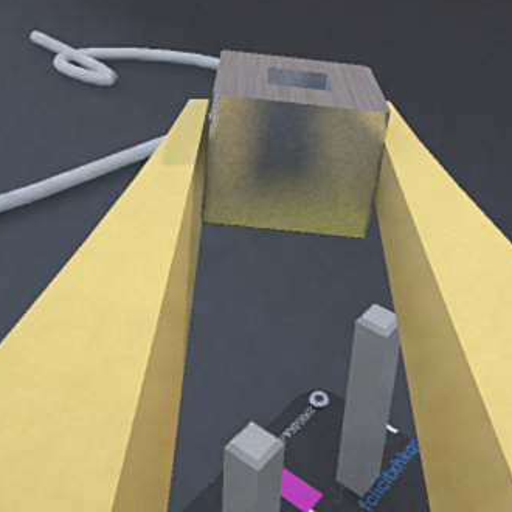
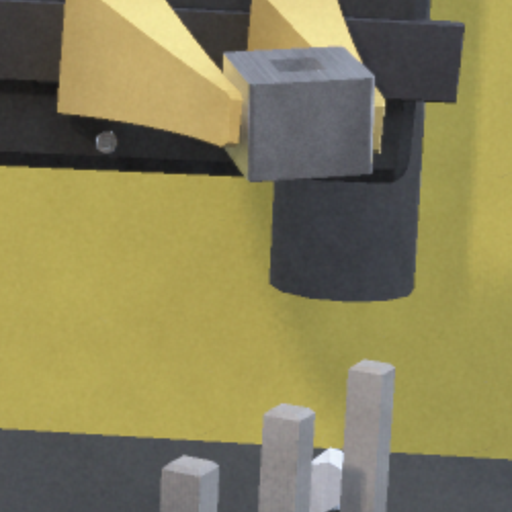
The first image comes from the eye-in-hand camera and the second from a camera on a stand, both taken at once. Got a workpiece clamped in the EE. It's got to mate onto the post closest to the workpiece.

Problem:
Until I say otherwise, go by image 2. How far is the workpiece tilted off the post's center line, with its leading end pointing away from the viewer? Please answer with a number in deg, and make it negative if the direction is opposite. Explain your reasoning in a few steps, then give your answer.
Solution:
If it were straight, the workpiece would be seen about 81° from end-on
It's seen about 72° from end-on
Its top leans 81 - 72 = 9° toward the viewer, so its leading end points away from the viewer
Answer: 9
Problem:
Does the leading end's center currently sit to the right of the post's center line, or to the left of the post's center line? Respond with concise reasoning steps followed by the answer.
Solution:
Leading end at (295, 160), post at (289, 408)
Gap along the axis ≈ 46.1 mm
Pushed straight on, it lands at (281, 412)
Its miss has a component of 7.9 px to the left
Scale that way ≈ 5.57 px/mm
Offset = 7.9 / 5.57 = 1.4 mm
Answer: Left
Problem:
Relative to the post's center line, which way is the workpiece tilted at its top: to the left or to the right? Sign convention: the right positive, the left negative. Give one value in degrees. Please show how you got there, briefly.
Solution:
Leading end at (295, 160)
10 mm back along its center line: (296, 105)
If it were straight, that would be at (298, 103)
The difference has a component of 1.8 px to the left
At about 5.77 px/mm, that's 1.8 / 5.77 = 0.3 mm
Its top leans asin(0.3 / 10) = 2° that way, so its leading end points to the right
Answer: -2
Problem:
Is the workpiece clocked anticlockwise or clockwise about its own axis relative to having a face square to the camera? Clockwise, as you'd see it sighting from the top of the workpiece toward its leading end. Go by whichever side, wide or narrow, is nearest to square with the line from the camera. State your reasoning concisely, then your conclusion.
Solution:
Across its leading end, its midline runs from (234, 163) to (356, 156)
Square to the camera, that would run from (233, 159) to (358, 161)
So it's rolled about 14° anticlockwise
Answer: Anticlockwise
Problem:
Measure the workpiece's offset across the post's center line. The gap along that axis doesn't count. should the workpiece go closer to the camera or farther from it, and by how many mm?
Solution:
farther from the camera, 2.9 mm
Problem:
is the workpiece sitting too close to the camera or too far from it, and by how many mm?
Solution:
too close to the camera, 2.9 mm
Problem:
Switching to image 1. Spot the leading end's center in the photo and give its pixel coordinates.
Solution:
(283, 196)
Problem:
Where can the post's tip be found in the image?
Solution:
(254, 441)
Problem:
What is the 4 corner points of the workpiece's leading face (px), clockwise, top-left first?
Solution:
(210, 159), (351, 174), (369, 240), (199, 223)
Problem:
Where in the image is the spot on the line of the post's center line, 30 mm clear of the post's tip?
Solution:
(262, 297)
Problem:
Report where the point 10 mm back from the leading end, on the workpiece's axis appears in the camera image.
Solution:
(292, 130)
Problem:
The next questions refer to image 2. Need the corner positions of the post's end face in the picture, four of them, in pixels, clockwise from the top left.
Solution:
(270, 409), (282, 403), (308, 407), (297, 414)
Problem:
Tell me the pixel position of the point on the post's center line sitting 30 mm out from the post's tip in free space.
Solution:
(298, 247)
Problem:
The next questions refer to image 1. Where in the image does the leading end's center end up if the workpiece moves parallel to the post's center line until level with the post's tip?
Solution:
(267, 429)
